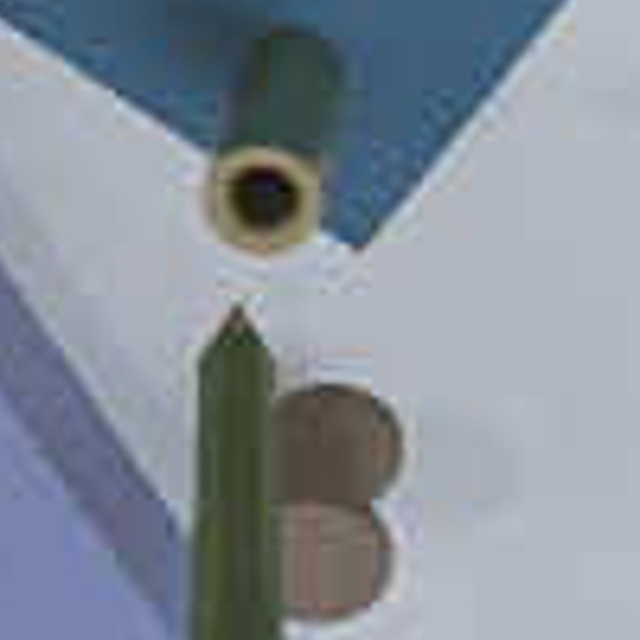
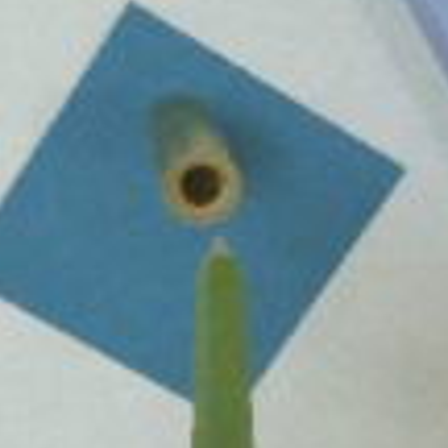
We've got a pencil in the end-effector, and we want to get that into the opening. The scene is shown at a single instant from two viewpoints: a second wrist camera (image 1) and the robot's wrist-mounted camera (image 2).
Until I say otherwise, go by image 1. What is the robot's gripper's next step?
Swing the pencil's back end 6° to the left and 5° away from the viewer, pivoting on its leading end. Then slide it straight in.
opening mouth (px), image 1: [262, 201]
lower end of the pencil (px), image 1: [236, 303]
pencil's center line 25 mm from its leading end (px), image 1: [236, 397]
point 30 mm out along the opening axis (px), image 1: [236, 307]
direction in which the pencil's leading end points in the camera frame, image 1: [0.06, -0.30, 0.95]
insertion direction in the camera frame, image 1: [0.19, -0.36, 0.91]
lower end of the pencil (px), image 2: [219, 238]
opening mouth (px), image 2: [201, 188]
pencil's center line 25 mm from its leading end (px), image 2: [220, 301]
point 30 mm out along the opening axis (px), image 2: [220, 240]
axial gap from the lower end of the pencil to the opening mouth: 28.9 mm
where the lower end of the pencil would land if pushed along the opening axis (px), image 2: [202, 187]
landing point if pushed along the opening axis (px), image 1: [261, 201]
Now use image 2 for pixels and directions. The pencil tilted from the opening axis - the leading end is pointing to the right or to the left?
right
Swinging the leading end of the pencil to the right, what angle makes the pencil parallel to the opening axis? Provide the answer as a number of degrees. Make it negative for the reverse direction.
-8
